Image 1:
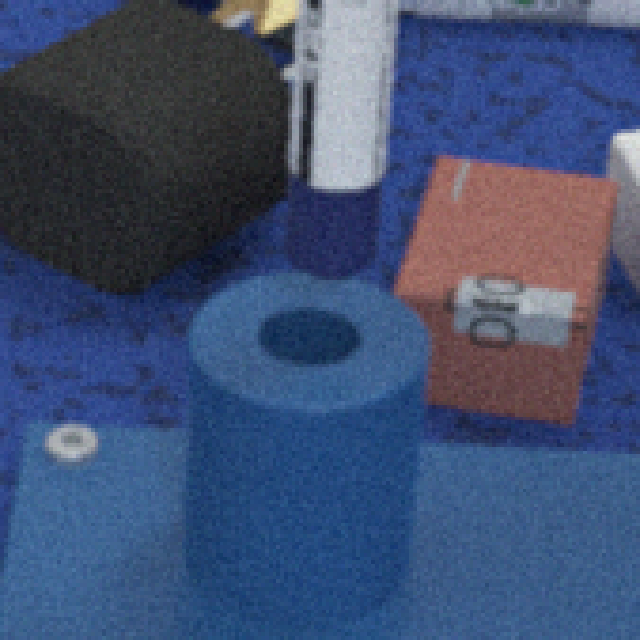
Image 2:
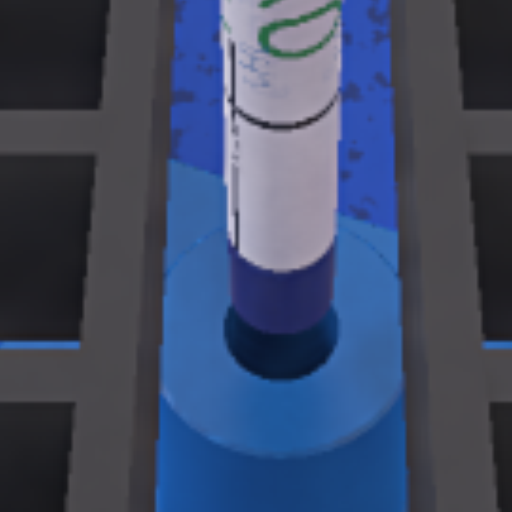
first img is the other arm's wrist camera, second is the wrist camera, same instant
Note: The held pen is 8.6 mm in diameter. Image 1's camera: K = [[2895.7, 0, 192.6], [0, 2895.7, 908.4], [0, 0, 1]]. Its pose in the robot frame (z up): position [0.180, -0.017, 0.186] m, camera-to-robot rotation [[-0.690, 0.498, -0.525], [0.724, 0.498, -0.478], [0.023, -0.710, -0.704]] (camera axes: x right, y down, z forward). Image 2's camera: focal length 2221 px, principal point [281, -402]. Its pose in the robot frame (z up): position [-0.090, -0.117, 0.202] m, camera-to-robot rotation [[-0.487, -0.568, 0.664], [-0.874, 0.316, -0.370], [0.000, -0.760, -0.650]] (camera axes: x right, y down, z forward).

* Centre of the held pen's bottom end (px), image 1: [330, 261]
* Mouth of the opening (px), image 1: [309, 336]
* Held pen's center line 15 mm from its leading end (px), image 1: [340, 115]
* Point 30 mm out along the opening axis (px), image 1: [327, 45]
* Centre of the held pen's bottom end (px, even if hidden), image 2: [281, 293]
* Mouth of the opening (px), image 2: [281, 328]
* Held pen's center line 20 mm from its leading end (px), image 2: [281, 148]
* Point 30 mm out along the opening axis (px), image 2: [281, 113]
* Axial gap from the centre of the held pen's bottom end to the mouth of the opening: 7.9 mm
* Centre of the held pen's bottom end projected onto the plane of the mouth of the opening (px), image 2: [281, 345]
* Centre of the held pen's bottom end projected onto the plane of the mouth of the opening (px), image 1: [326, 333]
